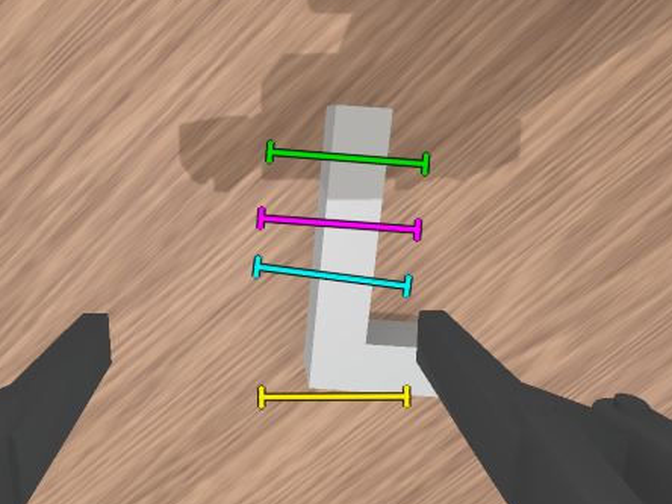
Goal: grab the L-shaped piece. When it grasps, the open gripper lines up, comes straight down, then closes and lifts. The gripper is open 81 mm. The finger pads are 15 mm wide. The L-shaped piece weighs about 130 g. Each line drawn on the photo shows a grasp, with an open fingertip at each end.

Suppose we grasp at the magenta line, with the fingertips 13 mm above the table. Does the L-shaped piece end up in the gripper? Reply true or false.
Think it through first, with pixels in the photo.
Open fingertips: (260, 218) and (417, 229)
Way in: clear.
The fingers overlap it by 16 mm from their tips.
Width at the pads: 25 mm
Once gripped, the pads press on it head-on.
Weight: about 130 g
Center of mass: (357, 274), 27 mm horizontally from the middle of where it's gripped
The pads can hold that.
Answer: true
